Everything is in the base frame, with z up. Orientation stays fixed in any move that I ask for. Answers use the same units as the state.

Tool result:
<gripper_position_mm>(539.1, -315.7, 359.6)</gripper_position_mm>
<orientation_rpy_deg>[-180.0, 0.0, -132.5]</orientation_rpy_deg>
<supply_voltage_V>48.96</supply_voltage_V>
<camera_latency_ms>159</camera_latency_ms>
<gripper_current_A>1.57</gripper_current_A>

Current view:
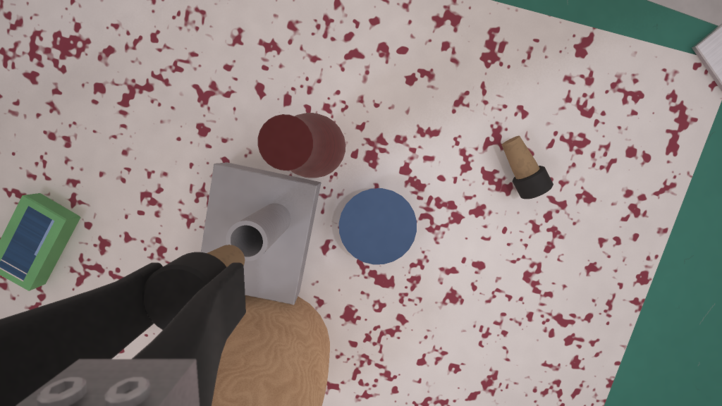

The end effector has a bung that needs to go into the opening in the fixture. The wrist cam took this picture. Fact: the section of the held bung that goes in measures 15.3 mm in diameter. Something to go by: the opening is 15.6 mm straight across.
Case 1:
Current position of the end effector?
(539.1, -315.7, 359.6)

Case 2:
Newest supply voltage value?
48.96 V
